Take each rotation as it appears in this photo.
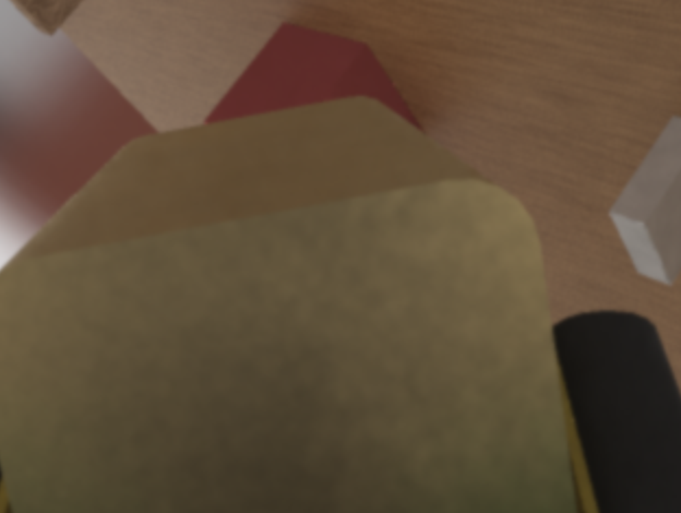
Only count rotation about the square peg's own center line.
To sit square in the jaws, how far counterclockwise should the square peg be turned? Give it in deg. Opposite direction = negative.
-10
